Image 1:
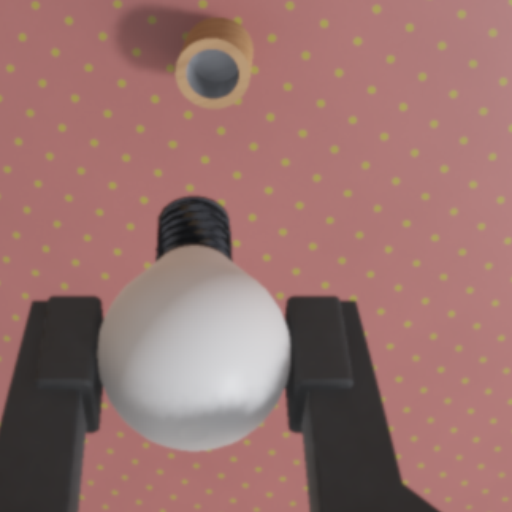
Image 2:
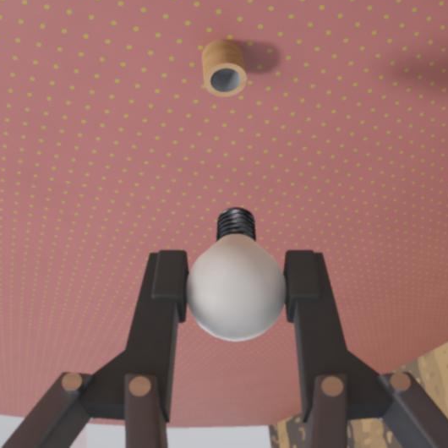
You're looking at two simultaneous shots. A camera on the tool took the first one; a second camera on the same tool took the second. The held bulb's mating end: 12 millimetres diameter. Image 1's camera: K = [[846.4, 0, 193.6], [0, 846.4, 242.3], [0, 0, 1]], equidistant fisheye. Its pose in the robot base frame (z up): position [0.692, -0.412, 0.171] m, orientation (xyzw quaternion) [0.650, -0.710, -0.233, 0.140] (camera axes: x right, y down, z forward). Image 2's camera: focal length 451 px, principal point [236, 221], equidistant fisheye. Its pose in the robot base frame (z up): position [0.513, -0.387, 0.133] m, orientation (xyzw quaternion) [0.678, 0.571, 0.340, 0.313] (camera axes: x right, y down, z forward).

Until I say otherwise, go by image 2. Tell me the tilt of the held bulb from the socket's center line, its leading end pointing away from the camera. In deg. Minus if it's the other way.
12

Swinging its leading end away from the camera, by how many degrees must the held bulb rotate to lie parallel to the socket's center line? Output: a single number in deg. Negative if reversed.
-12

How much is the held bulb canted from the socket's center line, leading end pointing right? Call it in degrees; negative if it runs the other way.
5

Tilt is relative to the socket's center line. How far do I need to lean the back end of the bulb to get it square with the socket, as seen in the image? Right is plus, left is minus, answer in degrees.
5°

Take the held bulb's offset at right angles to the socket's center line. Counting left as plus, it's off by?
3 mm

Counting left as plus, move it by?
-3 mm

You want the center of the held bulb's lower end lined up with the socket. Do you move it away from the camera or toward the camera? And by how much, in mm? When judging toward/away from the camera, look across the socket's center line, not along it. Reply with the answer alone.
0 mm

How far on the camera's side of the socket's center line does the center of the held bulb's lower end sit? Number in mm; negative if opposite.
0
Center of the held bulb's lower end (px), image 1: [194, 221]
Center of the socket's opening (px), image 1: [212, 74]
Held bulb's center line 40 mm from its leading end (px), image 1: [194, 429]
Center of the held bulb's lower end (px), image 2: [236, 220]
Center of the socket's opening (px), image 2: [225, 80]
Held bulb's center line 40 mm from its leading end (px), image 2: [236, 330]
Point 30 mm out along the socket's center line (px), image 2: [232, 129]
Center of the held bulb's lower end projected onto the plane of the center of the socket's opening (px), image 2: [218, 80]
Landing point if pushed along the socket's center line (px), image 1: [225, 74]

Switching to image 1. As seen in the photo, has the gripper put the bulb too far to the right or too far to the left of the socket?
It has put it too far to the right.

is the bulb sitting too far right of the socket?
yes
